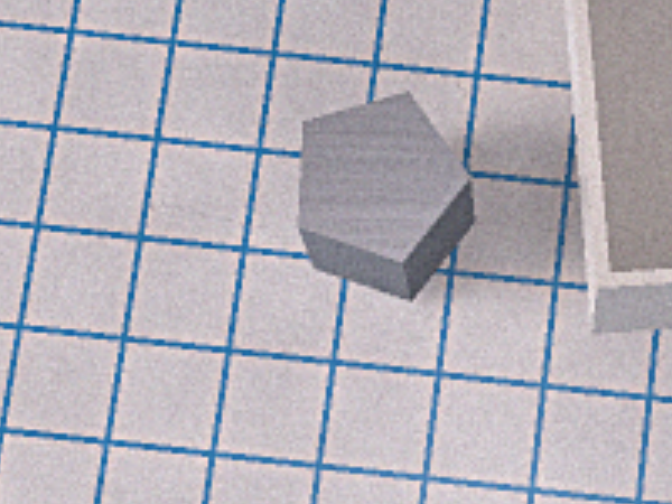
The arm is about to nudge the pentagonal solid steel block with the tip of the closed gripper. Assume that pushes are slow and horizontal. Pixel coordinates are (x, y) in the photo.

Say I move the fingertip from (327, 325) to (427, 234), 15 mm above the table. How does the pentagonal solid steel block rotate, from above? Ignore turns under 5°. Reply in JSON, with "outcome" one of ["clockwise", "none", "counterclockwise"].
{"outcome": "counterclockwise"}
